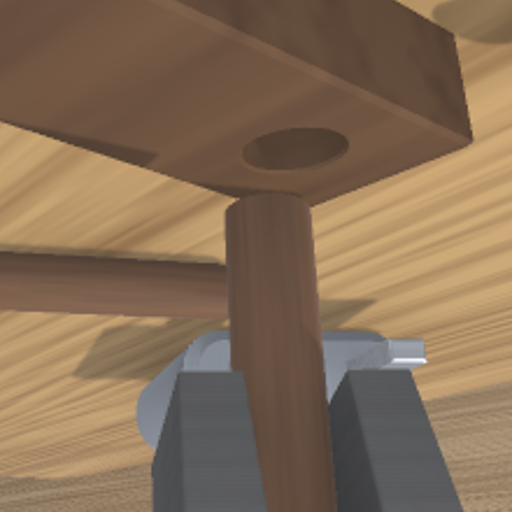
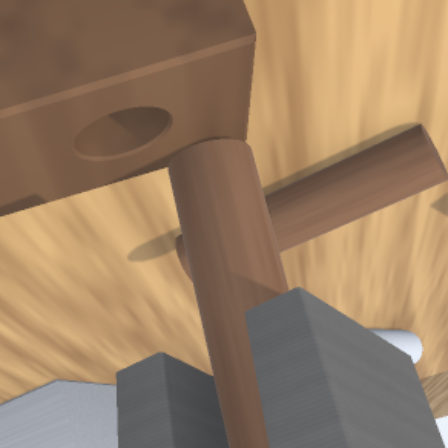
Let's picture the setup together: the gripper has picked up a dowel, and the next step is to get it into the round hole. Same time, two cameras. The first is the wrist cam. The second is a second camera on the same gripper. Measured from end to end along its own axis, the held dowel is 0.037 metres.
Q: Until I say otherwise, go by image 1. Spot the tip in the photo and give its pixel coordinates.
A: (267, 213)

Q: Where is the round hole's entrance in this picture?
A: (293, 152)

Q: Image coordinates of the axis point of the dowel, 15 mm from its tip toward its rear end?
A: (276, 359)

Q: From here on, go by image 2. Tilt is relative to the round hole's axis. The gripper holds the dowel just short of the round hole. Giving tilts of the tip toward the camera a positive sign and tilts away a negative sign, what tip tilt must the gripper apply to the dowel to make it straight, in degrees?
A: +3°

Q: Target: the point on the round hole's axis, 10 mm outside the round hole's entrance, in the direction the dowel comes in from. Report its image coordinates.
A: (155, 236)

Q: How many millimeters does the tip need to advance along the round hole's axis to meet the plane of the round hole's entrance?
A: 0.6 mm

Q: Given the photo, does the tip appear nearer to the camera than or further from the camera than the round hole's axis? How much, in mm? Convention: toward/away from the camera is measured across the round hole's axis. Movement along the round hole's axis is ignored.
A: 10.5 mm further

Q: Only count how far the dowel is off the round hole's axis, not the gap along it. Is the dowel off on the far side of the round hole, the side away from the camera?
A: Yes

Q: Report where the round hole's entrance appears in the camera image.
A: (122, 134)

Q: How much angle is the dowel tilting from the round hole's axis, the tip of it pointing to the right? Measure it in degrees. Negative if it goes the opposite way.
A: 6

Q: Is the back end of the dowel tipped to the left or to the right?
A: left

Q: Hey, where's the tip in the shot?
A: (209, 160)

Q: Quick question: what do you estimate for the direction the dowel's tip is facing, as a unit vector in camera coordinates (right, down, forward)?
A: [-0.14, -0.89, 0.44]

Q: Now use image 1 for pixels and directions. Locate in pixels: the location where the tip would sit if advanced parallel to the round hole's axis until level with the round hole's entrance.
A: (266, 207)

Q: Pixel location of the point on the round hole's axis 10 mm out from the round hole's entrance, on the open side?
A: (305, 262)

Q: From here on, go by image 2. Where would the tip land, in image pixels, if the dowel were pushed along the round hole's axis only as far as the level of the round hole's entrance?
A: (207, 154)

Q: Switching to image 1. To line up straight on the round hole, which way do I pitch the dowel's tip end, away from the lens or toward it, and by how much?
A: Toward the lens, 6°

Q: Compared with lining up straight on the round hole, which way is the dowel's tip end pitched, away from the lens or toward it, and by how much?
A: Away from the lens, 6°
